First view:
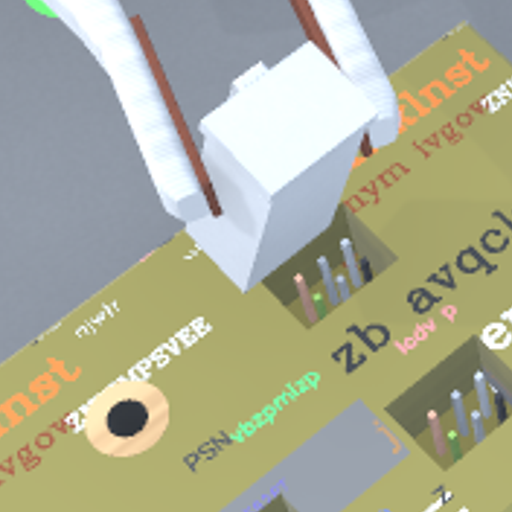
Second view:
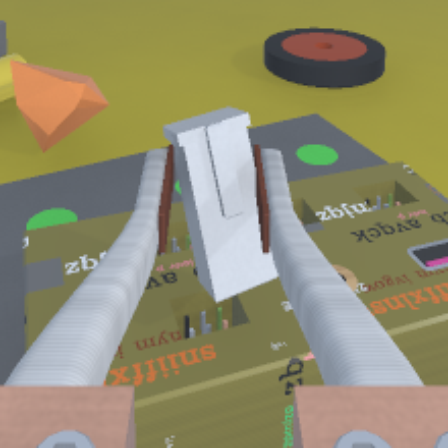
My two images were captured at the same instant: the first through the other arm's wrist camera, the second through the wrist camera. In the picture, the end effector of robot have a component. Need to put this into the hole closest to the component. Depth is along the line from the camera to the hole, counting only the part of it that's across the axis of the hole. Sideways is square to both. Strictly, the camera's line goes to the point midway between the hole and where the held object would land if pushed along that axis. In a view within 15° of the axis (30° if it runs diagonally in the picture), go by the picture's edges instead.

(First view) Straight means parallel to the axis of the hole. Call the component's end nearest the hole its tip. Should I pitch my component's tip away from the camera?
No.
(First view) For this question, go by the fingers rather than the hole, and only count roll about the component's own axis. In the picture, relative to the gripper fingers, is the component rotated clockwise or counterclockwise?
It's rotated counterclockwise.
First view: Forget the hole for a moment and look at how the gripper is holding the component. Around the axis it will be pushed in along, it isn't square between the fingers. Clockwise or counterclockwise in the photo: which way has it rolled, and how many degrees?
counterclockwise, 20 degrees
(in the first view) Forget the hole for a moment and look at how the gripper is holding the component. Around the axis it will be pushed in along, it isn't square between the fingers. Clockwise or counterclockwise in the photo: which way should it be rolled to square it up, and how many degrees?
clockwise, 20 degrees
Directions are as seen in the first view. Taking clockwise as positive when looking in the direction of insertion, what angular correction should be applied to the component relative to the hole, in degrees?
4°
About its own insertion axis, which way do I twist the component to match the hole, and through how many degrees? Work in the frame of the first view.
Clockwise, through 4 degrees.
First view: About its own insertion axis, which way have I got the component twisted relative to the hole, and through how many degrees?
Counterclockwise, through 4 degrees.
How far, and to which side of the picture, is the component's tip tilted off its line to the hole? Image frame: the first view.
13° to the left
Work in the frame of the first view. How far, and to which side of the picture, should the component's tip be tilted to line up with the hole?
13° to the right
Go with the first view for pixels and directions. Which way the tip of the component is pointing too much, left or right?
It points too much to the left.
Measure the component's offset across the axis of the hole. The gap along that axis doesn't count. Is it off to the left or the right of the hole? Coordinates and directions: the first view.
left
